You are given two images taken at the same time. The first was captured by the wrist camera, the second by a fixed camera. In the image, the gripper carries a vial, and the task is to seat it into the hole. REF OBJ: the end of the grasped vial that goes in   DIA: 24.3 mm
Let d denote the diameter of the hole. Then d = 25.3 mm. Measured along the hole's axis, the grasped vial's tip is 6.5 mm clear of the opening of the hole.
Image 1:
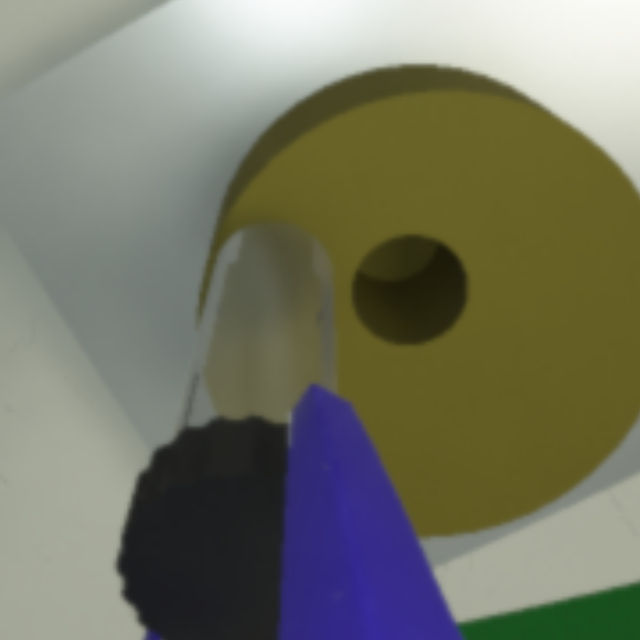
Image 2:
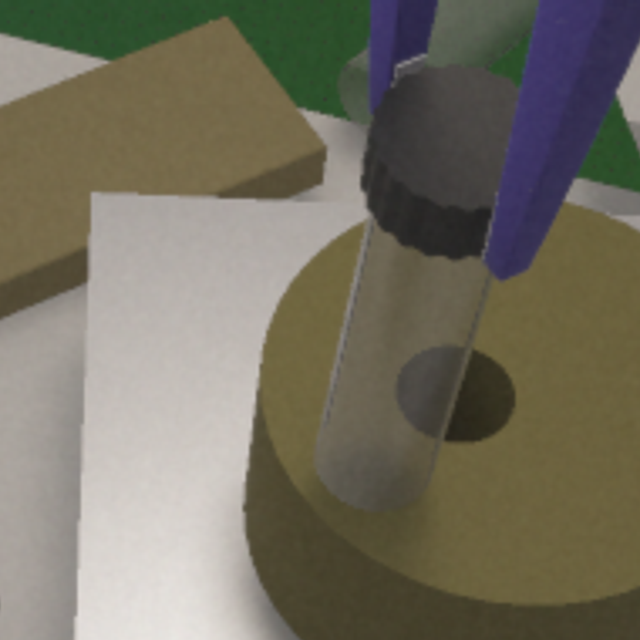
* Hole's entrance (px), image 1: (410,291)
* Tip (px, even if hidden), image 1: (273,276)
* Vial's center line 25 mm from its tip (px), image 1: (268,326)
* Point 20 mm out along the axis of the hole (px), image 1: (422,326)
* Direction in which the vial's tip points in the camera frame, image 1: [0.00, -0.44, 0.90]
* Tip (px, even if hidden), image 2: (373,462)
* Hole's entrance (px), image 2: (455,393)
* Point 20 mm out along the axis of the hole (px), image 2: (470,332)
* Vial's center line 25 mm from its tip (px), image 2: (392,390)
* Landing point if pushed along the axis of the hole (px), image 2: (369,481)
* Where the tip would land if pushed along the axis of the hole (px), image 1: (274,266)
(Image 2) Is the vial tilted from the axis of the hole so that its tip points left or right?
Left
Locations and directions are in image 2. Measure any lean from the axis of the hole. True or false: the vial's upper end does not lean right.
false
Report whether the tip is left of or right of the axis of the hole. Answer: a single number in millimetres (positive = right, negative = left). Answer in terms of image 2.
-13
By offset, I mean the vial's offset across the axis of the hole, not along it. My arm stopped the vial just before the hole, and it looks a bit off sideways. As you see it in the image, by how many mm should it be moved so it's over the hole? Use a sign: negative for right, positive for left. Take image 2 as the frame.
-13 mm
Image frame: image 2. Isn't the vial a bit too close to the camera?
Yes
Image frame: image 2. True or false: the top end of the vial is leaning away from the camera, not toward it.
False
